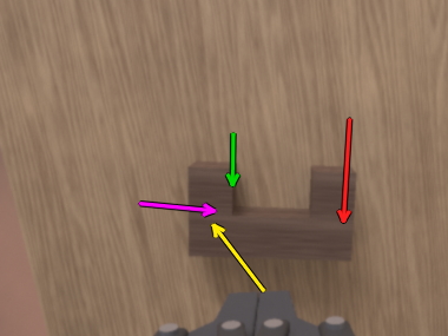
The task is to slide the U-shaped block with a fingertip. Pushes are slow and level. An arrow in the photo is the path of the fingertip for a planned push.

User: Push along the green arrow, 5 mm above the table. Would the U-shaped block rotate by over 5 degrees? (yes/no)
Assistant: yes

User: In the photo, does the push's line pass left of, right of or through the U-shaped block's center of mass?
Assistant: Left of it

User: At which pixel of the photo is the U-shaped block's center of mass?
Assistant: (272, 216)
